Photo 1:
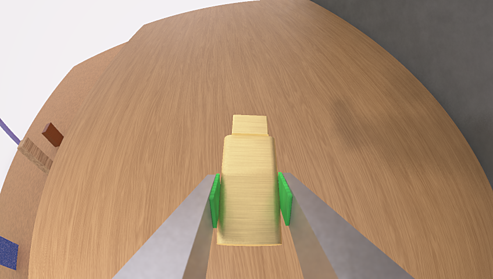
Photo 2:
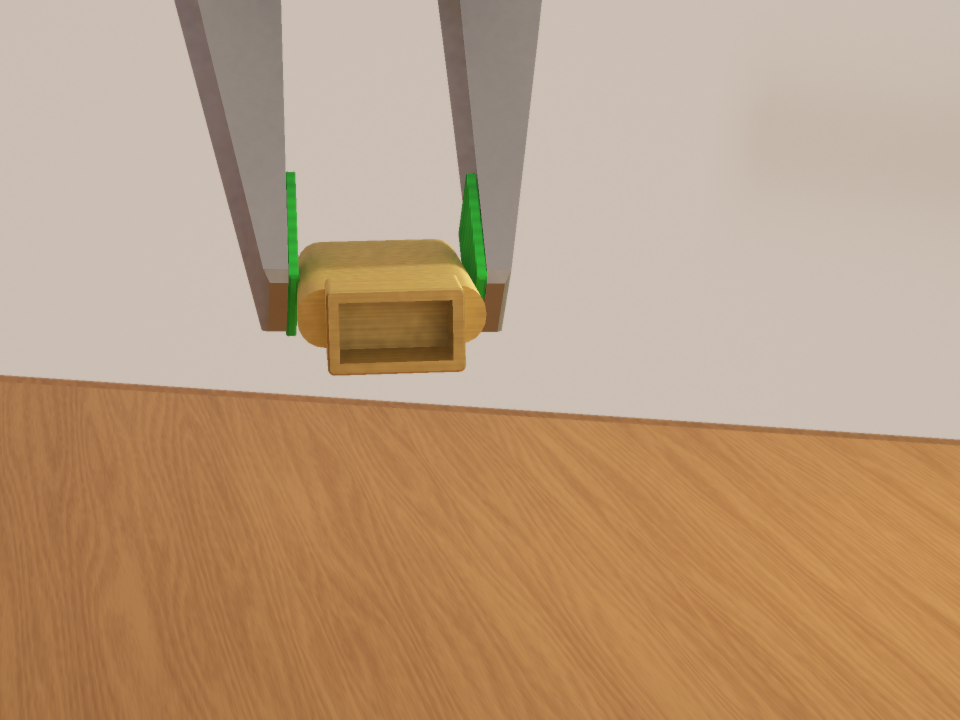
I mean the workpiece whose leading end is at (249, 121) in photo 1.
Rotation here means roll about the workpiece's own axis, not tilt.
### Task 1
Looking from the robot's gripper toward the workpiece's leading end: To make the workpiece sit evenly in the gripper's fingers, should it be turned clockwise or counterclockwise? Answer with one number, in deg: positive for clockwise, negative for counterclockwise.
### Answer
-2
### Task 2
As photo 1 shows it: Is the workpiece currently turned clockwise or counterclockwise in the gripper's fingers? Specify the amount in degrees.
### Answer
clockwise, 2°
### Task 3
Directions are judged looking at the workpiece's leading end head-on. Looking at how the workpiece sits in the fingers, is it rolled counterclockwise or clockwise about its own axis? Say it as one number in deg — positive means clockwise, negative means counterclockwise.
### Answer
-2
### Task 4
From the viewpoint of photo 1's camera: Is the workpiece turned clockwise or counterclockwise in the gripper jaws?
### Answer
clockwise
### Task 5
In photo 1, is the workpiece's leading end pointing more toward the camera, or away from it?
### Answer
away
